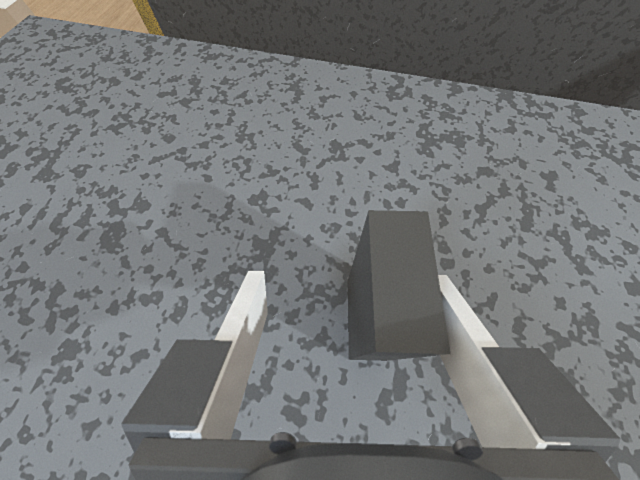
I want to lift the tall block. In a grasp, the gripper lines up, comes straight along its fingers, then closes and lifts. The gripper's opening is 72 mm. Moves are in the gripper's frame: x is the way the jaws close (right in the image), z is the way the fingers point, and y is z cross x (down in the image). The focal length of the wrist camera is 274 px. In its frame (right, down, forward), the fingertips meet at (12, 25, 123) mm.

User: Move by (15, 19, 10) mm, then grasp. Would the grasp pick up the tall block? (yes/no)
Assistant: yes
